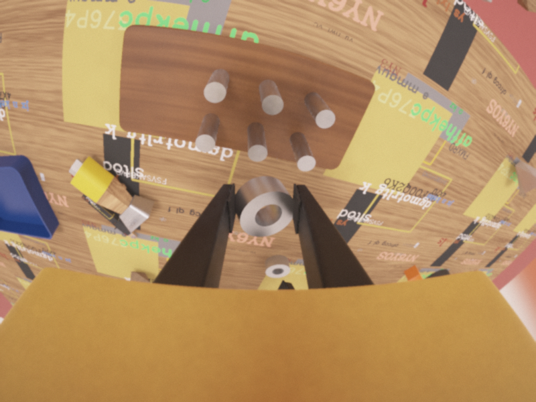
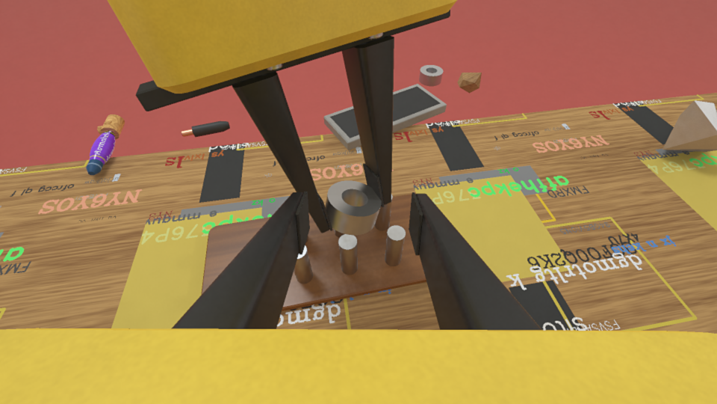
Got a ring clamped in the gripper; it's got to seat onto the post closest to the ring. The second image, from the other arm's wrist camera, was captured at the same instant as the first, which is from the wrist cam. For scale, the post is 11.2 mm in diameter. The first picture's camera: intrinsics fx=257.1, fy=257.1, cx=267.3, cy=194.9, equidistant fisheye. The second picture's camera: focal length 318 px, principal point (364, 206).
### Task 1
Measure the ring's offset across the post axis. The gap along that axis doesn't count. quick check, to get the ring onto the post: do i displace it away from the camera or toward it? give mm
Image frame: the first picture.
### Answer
toward the camera, 6.5 mm

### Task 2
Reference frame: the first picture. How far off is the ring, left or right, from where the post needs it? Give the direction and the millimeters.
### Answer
0.9 mm left

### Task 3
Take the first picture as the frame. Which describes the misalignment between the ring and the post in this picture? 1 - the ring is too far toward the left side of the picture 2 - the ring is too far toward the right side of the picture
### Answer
1

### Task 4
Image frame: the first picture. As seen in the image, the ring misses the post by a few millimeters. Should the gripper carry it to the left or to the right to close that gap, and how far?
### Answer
To the right, 0.9 mm

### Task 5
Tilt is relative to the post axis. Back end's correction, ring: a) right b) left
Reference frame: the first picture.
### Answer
b

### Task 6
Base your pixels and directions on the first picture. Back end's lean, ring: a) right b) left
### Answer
a
